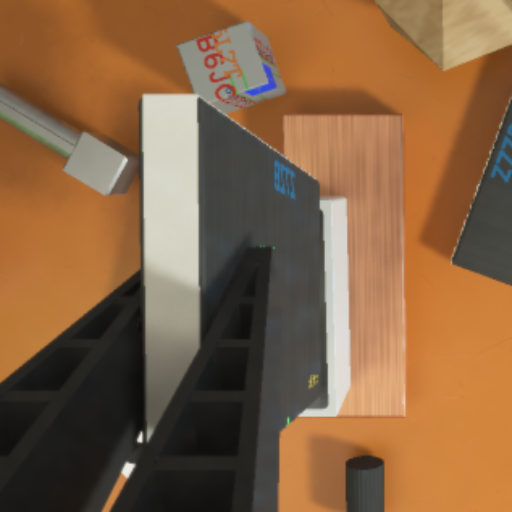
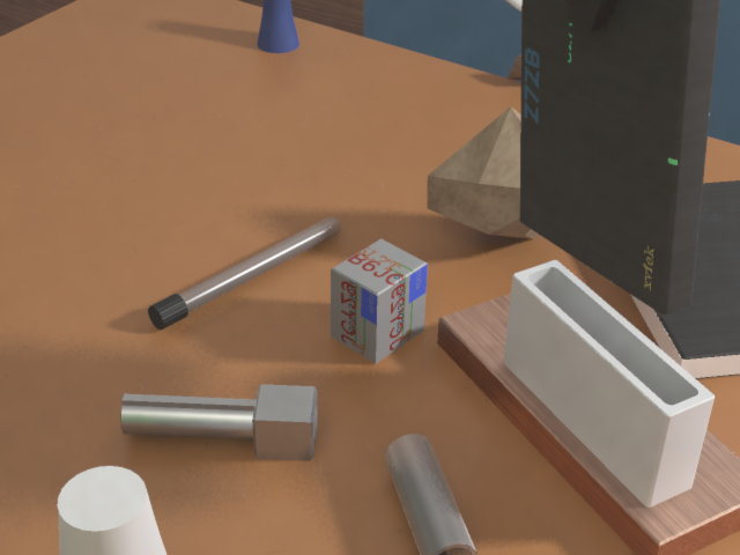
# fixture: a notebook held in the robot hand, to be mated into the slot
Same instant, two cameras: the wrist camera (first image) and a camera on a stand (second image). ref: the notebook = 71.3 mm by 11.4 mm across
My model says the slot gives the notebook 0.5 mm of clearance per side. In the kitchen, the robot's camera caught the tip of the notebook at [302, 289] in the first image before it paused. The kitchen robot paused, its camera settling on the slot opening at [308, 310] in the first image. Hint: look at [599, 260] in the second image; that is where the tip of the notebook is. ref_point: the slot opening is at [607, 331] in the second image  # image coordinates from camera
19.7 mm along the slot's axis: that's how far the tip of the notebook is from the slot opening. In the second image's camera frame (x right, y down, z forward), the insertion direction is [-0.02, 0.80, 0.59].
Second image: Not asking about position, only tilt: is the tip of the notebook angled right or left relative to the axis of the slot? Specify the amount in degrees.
6 deg right

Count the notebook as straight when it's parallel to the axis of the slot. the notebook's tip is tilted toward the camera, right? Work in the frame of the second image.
yes

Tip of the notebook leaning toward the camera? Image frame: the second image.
Yes

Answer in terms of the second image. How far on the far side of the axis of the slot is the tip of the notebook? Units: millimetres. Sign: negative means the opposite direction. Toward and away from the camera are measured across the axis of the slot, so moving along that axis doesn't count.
9.0

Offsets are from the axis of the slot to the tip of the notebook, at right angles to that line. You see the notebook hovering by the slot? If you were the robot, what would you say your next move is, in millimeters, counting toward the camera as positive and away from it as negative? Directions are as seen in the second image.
+9.0 mm
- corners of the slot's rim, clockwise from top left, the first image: [287, 207], [323, 207], [328, 409], [294, 409]
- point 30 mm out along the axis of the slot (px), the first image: [291, 327]
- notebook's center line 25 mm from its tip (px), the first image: [285, 291]
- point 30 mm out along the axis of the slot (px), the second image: [621, 252]
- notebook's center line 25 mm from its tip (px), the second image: [603, 188]
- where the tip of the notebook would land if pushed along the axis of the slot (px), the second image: [591, 311]
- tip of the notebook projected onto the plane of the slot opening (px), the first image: [313, 281]
